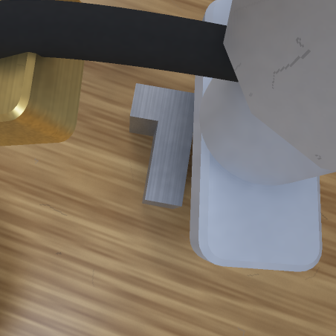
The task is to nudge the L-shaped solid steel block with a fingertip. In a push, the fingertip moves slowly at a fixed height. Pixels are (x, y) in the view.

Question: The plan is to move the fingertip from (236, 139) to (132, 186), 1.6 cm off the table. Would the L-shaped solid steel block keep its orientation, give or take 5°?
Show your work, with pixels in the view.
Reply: In the view, it goes mostly left.
The center of mass is at (164, 143).
The push's line passes below the center of mass.
Pushing left, below the center of mass, turns it clockwise.
Answer: No.
